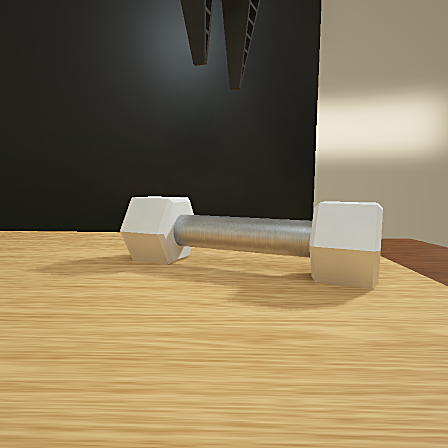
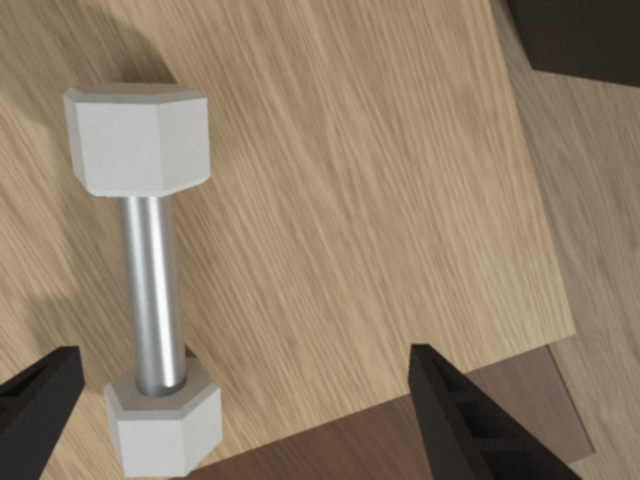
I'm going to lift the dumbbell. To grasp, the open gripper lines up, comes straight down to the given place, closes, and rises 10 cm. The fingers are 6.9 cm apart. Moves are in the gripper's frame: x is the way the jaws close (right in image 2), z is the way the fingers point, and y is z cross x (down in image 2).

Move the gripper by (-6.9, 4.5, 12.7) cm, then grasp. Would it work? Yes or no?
Yes
